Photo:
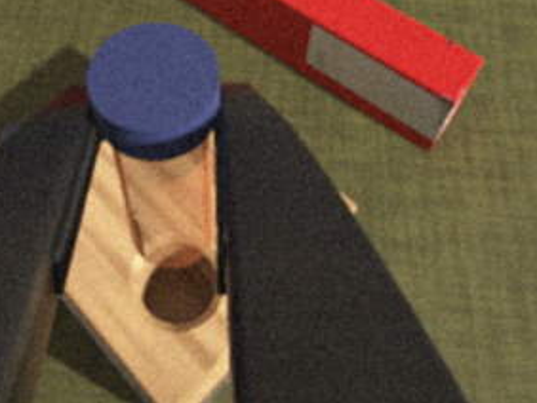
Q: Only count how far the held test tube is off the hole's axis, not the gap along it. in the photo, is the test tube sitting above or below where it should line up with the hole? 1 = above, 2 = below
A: 1

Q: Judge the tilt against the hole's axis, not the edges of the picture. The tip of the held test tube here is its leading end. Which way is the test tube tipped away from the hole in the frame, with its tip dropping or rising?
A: dropping
